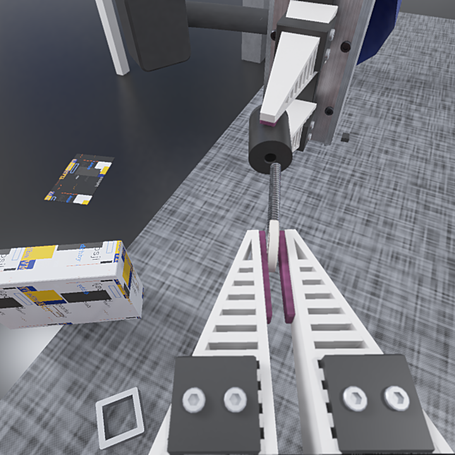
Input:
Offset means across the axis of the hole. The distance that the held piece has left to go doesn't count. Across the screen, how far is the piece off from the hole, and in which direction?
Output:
1.9 mm to the right

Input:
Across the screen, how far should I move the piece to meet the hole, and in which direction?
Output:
1.9 mm to the left

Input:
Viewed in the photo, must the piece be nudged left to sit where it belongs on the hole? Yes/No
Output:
Yes

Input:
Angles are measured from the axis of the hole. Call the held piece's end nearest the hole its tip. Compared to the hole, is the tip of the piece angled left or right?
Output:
Right.

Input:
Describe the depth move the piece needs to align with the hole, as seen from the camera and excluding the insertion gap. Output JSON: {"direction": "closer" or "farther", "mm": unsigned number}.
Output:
{"direction": "farther", "mm": 5.4}

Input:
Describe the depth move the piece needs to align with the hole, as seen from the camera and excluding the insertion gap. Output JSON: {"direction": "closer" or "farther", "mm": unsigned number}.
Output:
{"direction": "farther", "mm": 5.4}

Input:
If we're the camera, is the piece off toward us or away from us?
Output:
toward us
